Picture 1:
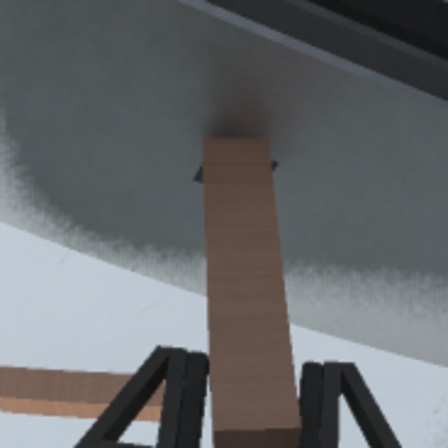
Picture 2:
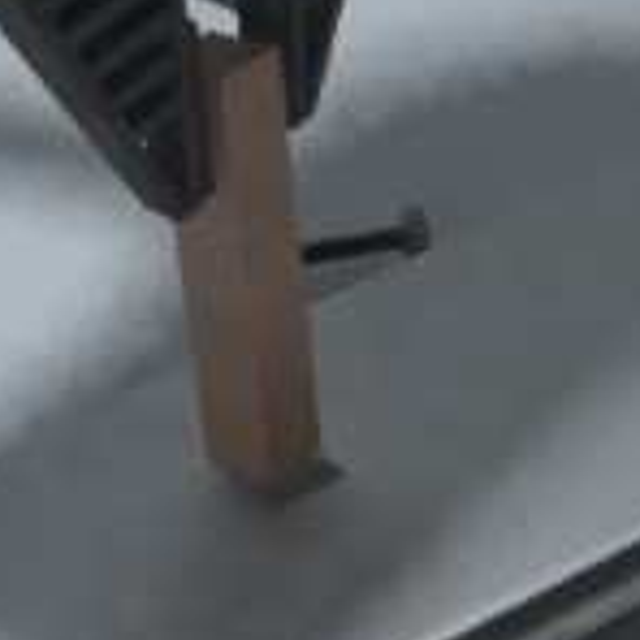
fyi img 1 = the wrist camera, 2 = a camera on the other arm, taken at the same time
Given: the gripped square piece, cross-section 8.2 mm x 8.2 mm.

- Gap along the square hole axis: 1 mm
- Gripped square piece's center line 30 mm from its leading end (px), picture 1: (248, 357)
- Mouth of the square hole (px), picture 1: (235, 171)
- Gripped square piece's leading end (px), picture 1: (235, 162)
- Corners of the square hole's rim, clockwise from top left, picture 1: (216, 139), (279, 162), (252, 201), (192, 179)
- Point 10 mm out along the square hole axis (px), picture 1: (226, 230)
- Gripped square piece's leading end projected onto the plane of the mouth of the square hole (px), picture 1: (236, 156)
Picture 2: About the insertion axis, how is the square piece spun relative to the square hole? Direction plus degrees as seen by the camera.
CCW 21.6°
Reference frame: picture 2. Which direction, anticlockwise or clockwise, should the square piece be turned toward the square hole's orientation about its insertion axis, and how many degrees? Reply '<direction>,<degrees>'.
clockwise,21.6
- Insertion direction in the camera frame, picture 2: [0.11, 0.64, 0.76]
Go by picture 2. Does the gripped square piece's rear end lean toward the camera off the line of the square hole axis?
No
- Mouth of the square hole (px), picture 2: (287, 471)
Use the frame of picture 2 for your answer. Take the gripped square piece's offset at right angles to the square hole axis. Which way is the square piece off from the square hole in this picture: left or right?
left
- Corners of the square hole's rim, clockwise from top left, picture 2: (228, 467), (302, 431), (347, 475), (271, 512)
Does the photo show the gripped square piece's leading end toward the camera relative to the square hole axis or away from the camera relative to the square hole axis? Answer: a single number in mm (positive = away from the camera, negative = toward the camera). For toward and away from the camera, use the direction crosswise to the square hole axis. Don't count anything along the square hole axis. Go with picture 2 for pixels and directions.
2
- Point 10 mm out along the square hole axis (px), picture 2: (272, 392)
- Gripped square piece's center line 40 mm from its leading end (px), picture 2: (215, 66)
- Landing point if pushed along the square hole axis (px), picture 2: (266, 462)
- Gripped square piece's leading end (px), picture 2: (264, 454)
